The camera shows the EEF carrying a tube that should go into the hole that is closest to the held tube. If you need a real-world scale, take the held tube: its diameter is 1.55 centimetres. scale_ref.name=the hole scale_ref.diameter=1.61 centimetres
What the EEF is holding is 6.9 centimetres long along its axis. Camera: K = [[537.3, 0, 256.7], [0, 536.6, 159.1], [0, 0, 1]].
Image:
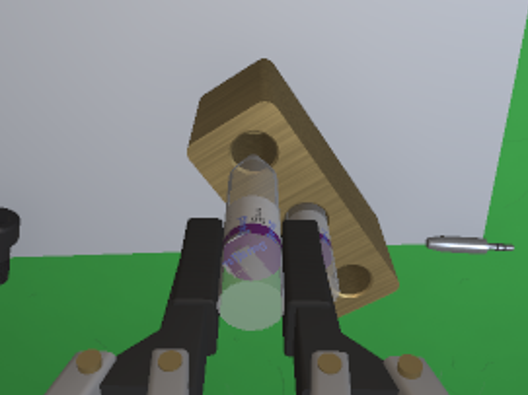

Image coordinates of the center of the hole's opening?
[254, 153]
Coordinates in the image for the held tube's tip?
[253, 159]
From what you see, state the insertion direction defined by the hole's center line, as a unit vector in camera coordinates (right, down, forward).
[0.00, -0.49, 0.87]
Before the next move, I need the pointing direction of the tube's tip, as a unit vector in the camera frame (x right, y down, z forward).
[0.00, -0.49, 0.87]
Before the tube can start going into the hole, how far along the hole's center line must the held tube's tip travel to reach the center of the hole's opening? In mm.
6.8 mm
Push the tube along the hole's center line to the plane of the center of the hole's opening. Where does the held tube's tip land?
[253, 150]
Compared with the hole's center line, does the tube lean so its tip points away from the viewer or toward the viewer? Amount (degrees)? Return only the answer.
0°
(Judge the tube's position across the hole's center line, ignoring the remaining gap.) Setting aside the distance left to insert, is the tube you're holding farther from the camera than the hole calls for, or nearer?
Nearer
